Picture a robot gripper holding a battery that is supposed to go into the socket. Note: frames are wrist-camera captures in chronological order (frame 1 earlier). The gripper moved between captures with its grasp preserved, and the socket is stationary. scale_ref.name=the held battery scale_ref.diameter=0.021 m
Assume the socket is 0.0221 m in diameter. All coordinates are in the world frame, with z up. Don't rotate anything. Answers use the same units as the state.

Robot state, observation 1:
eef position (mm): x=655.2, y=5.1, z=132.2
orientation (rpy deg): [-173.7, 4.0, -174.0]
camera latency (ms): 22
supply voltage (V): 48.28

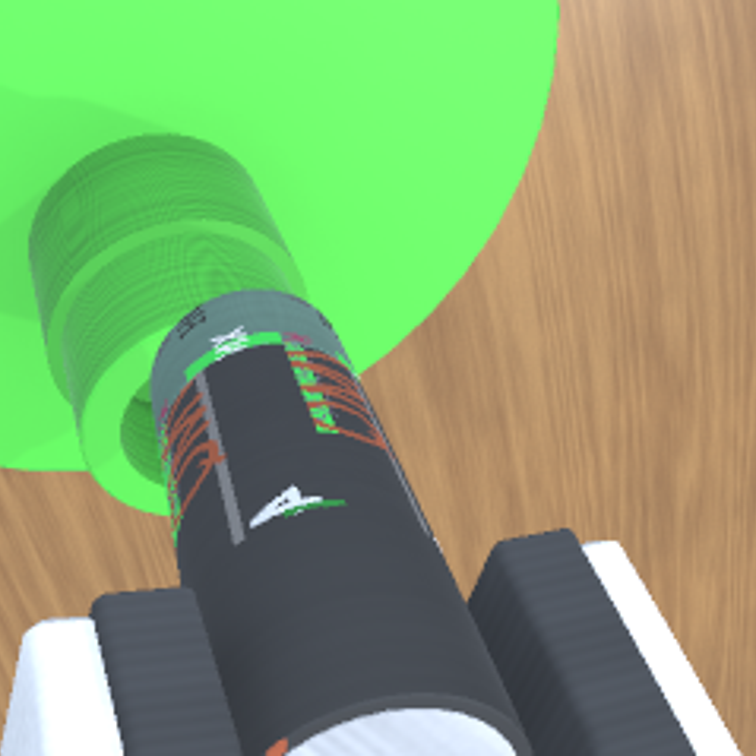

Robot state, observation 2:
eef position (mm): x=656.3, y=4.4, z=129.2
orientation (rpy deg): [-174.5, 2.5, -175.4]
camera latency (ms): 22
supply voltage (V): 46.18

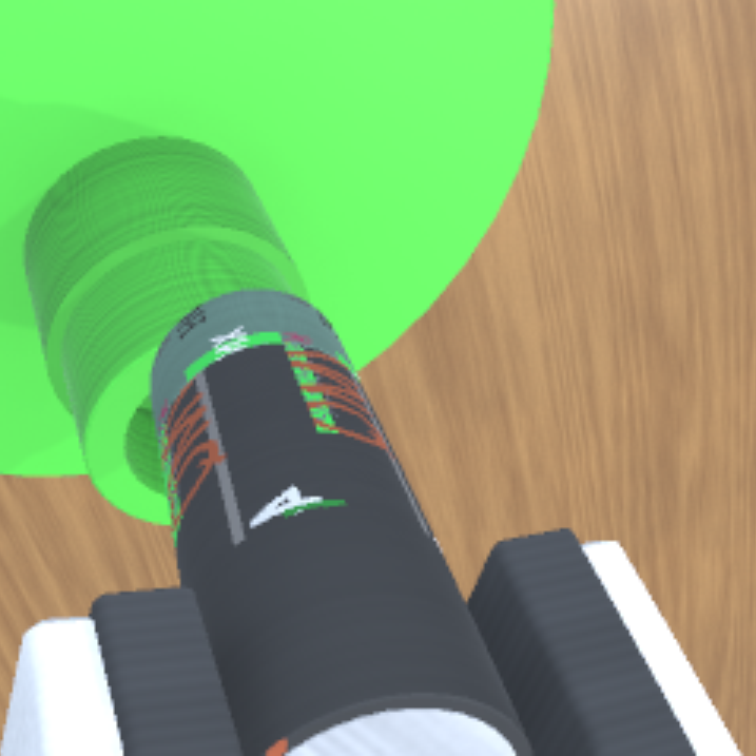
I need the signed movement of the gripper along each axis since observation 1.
x=1.1, y=-0.7, z=-3.0

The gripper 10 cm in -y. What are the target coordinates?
x=656.3, y=-95.6, z=129.2
